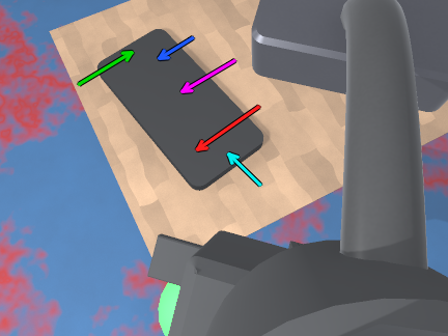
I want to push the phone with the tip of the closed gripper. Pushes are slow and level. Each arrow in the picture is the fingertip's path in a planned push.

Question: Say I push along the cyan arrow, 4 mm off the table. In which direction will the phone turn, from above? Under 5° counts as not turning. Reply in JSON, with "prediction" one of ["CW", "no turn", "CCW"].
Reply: {"prediction": "no turn"}
